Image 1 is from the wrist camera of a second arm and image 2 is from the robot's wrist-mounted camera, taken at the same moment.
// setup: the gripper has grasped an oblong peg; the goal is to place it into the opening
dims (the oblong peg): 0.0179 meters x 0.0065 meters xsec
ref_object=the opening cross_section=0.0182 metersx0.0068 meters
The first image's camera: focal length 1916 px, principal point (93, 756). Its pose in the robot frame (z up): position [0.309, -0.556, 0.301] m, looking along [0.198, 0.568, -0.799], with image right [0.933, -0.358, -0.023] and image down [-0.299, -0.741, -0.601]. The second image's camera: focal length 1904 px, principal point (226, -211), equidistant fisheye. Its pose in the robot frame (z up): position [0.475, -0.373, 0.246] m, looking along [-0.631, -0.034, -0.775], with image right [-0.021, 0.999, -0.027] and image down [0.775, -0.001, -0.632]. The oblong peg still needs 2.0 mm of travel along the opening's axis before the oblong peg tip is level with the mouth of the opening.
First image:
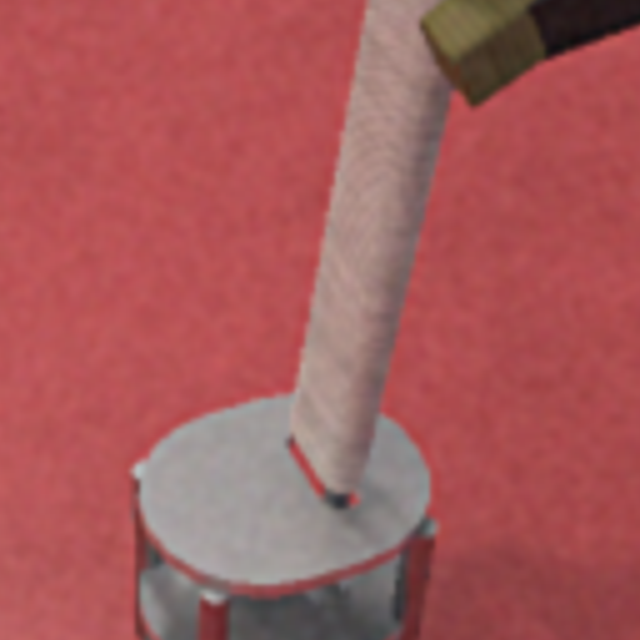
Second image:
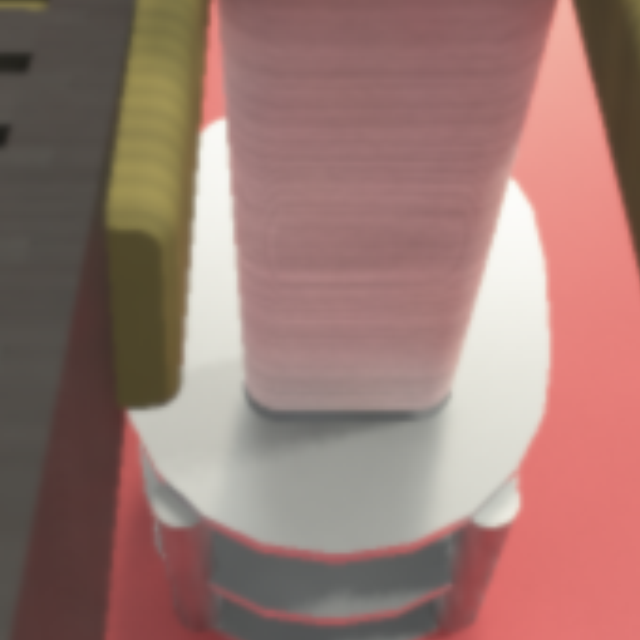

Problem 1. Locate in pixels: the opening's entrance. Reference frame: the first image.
(324, 468)
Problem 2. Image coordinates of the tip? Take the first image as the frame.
(324, 458)
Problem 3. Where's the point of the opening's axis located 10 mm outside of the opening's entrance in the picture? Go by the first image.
(329, 419)
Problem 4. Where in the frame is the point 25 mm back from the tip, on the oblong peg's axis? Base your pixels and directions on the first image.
(352, 327)
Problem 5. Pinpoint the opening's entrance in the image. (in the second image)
(347, 385)
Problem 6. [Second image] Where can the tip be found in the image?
(349, 377)
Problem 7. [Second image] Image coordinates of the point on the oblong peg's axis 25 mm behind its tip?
(358, 283)
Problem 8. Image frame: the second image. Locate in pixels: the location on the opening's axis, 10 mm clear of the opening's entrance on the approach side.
(351, 342)
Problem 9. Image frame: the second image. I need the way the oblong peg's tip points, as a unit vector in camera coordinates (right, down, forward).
[0.03, 0.56, 0.83]
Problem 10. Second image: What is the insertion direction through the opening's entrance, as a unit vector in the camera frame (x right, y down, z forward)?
[0.03, 0.63, 0.77]
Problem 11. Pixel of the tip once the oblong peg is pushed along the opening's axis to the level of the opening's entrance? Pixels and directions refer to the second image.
(348, 385)
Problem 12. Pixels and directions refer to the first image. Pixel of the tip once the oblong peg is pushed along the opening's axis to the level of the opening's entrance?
(324, 468)
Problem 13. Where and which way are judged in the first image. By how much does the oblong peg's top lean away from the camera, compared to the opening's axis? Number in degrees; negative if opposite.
3
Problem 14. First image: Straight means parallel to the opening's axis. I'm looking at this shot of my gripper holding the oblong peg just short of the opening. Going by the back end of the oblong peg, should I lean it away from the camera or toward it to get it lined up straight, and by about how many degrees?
Toward the camera, 3°
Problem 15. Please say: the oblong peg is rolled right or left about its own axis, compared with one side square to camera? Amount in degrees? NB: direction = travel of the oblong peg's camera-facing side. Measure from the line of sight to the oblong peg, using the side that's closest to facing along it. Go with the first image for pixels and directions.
33° right
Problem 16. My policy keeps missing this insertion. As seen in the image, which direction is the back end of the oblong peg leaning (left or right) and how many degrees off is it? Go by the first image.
Right, 5 degrees
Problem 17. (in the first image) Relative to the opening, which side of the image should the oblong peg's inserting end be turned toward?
Right
